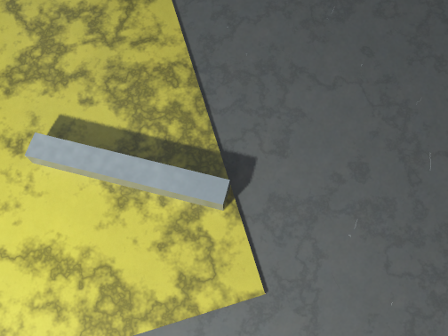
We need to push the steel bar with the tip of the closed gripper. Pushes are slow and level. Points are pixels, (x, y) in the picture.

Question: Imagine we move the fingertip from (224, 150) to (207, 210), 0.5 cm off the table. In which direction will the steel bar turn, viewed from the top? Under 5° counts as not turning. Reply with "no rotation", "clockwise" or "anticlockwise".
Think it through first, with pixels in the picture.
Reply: In the picture, it goes mostly down.
The center of mass is at (128, 171).
The push's line passes right of the center of mass.
Pushing down, right of the center of mass, turns it clockwise.
Answer: clockwise
